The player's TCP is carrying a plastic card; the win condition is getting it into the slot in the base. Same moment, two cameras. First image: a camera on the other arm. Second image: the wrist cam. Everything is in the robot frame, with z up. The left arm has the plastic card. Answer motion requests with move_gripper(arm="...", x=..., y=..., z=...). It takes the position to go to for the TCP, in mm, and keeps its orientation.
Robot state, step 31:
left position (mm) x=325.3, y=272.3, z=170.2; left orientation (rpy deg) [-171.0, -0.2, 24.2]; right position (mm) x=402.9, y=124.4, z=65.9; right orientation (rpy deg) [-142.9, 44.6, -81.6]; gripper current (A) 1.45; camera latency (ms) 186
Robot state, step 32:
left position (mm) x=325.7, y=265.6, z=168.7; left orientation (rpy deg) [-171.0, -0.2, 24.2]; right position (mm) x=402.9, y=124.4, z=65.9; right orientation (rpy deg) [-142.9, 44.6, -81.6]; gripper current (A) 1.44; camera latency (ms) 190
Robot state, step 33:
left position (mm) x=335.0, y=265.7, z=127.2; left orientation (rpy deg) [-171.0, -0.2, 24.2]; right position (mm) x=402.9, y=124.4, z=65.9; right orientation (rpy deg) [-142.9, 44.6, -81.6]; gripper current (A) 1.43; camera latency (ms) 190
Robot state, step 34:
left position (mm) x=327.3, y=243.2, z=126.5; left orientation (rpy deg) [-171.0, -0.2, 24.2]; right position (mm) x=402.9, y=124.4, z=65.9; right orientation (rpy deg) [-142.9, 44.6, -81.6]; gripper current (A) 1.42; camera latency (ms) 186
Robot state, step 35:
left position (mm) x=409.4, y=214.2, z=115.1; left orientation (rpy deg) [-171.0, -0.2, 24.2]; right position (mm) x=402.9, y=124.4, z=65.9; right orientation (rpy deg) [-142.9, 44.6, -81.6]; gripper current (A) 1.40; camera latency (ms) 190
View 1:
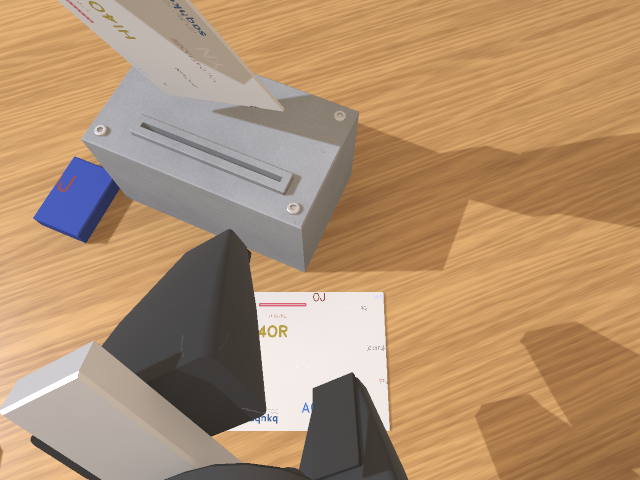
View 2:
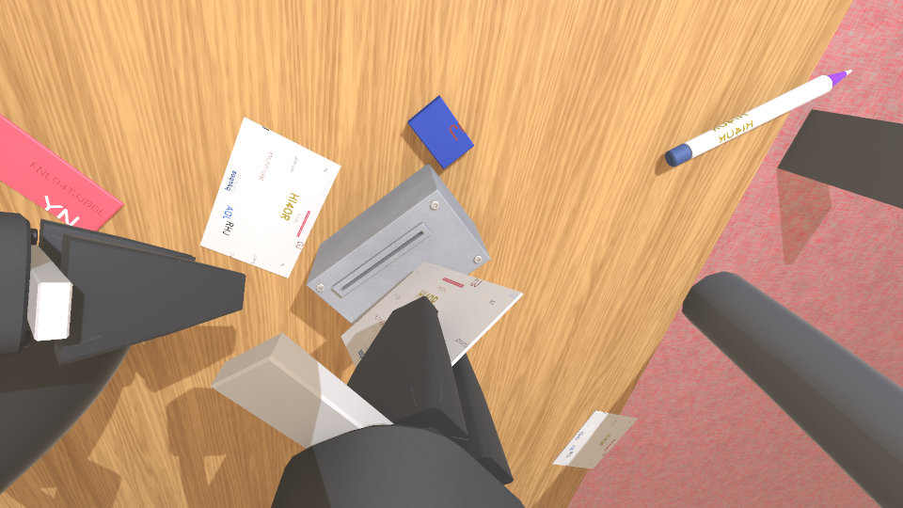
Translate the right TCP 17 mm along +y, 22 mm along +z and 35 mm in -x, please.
move_gripper(arm="right", x=367.9, y=141.4, z=87.9)

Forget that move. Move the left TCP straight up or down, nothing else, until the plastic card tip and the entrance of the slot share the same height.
move_gripper(arm="left", x=409.4, y=214.2, z=95.0)
